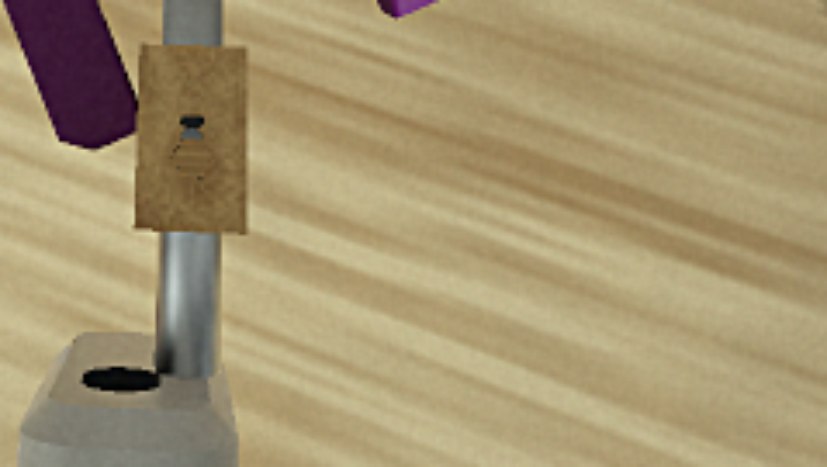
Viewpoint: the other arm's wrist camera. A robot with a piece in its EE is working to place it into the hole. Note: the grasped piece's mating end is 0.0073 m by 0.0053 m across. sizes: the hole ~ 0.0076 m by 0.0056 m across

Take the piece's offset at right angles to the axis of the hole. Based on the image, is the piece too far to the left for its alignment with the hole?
No
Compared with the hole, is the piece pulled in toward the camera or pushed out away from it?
Pushed out
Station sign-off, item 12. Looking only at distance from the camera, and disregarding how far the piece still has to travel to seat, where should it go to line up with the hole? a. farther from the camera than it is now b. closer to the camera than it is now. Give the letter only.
b
